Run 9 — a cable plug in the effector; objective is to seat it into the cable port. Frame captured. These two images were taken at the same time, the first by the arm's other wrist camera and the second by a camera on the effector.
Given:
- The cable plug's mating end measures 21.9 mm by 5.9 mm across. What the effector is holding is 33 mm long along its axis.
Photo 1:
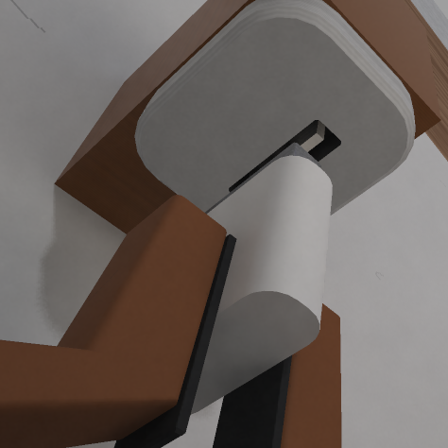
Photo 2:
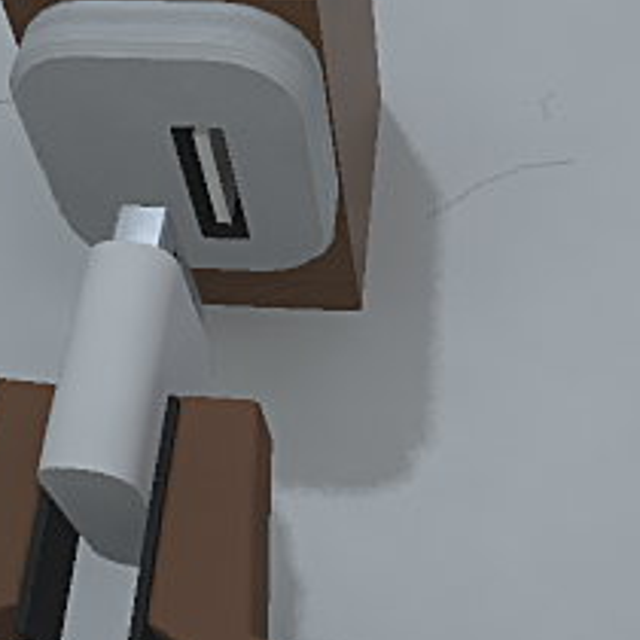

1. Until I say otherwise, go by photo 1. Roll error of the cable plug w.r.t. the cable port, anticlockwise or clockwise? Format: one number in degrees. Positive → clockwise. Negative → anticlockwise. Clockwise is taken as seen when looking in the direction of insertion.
0
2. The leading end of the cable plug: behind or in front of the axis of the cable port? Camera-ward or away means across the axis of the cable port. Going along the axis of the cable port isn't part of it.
In front
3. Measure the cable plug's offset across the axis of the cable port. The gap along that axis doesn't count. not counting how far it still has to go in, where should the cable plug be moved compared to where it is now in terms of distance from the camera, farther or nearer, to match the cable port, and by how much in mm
farther, 2.4 mm
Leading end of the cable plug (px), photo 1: (259, 191)
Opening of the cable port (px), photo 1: (283, 166)
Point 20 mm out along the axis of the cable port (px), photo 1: (268, 242)
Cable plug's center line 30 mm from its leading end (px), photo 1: (222, 340)
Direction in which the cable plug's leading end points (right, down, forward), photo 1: [0.00, -0.59, 0.80]
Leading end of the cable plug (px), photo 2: (164, 260)
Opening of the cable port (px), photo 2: (211, 186)
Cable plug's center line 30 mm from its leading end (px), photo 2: (118, 499)
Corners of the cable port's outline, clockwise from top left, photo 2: (168, 125), (222, 127), (250, 240), (202, 237)
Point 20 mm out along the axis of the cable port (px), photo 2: (184, 328)
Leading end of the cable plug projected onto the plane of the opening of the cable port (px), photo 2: (181, 183)
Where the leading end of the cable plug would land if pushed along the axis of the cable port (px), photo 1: (268, 152)
